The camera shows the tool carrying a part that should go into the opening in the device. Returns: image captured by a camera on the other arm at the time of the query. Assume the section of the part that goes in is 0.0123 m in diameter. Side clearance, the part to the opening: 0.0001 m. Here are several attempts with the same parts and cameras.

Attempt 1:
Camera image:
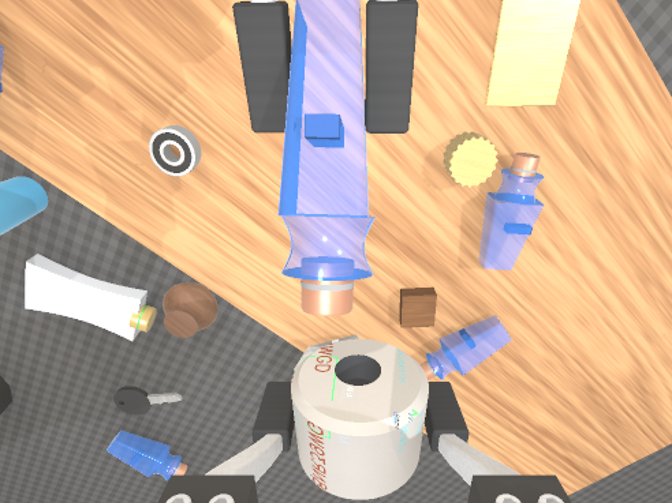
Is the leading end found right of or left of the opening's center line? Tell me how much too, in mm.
Left, 7.5 mm
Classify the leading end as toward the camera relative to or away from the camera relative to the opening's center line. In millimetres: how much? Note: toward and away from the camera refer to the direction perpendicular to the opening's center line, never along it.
Toward, 0.4 mm
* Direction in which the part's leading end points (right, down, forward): [-0.03, 0.96, 0.28]
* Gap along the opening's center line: 19.6 mm

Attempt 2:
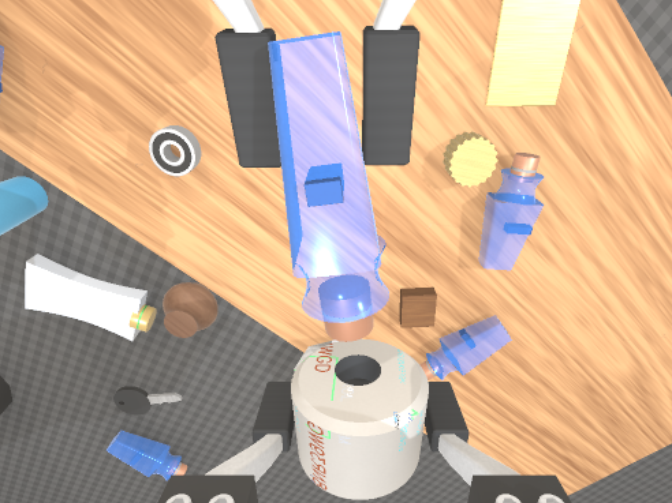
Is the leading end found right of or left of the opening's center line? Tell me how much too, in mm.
Left, 2.1 mm
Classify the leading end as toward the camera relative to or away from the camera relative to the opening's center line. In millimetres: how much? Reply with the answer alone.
Away, 1.6 mm
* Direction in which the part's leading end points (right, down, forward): [0.12, 0.82, 0.55]
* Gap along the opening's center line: 12.6 mm

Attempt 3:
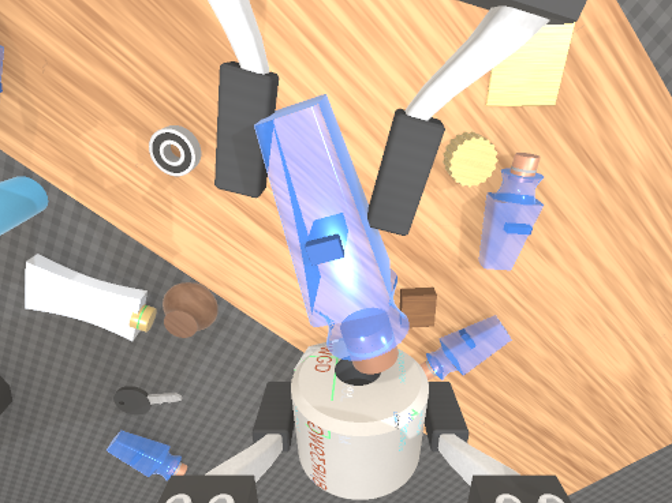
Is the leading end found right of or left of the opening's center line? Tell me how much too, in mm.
Right, 4.7 mm
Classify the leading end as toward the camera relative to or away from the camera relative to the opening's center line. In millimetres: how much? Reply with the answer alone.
Toward, 0.2 mm
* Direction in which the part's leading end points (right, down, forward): [0.29, 0.79, 0.54]
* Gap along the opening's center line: 4.2 mm

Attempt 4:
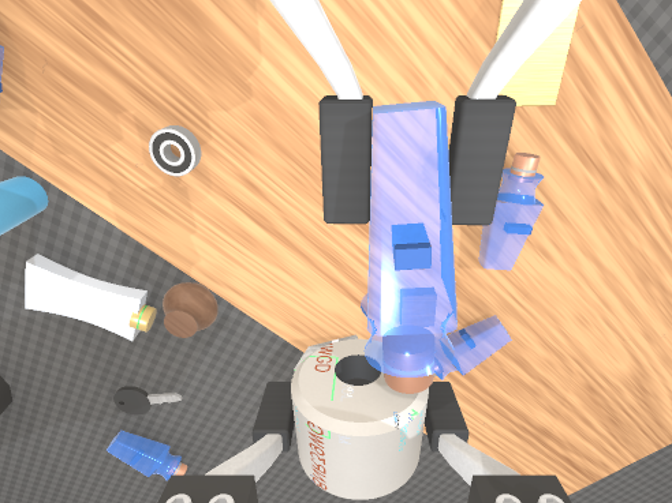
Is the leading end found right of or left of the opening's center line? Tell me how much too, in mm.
Right, 13.2 mm
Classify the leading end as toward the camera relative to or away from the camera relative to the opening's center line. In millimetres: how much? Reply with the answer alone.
Toward, 4.9 mm
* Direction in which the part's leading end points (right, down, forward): [0.09, 0.85, 0.53]
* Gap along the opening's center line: 2.6 mm

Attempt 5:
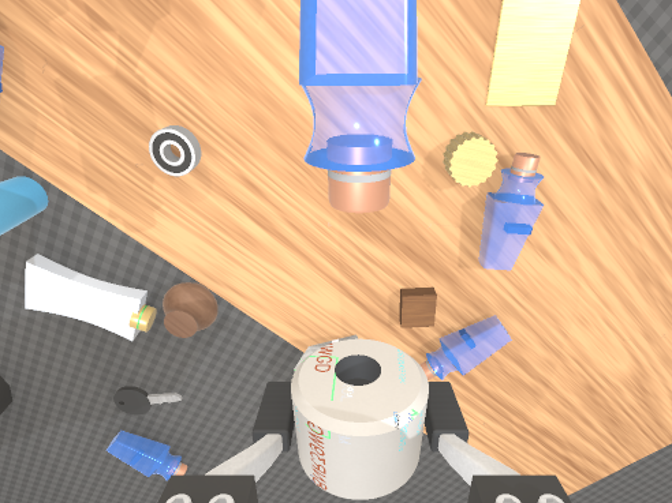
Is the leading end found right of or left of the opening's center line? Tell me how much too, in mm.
0.0 mm
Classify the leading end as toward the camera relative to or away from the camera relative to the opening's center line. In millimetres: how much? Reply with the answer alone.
0.0 mm
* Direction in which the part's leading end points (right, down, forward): [0.01, 0.82, 0.57]
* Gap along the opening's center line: 45.1 mm

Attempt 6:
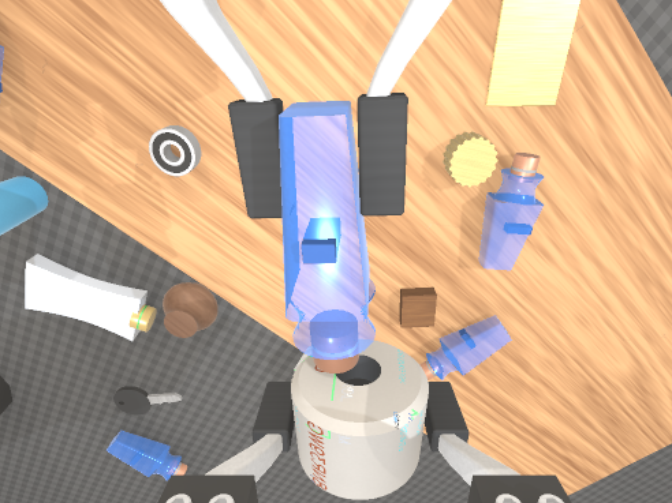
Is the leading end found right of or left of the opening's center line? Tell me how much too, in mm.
Left, 5.8 mm
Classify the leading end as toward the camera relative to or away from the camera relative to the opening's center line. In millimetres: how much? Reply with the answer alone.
Away, 2.6 mm
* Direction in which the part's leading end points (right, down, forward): [0.04, 0.81, 0.59]
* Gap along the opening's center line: 1.7 mm

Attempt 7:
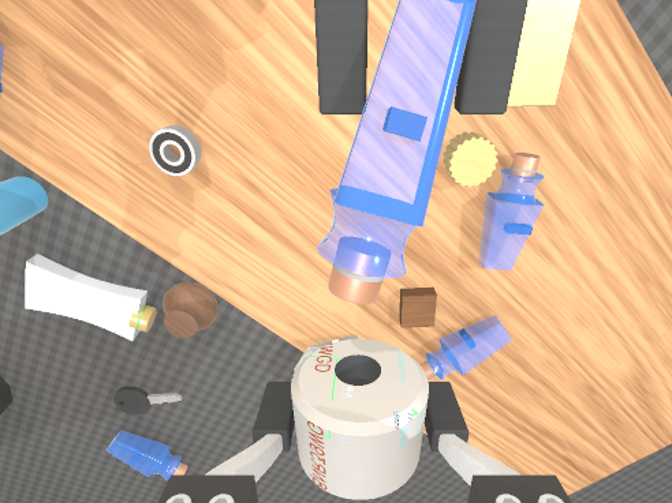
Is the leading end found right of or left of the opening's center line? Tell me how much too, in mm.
Left, 1.5 mm
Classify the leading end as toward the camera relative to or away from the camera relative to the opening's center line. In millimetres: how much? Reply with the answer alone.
Away, 2.4 mm
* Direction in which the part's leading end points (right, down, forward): [-0.25, 0.86, 0.45]
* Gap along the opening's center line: 22.4 mm
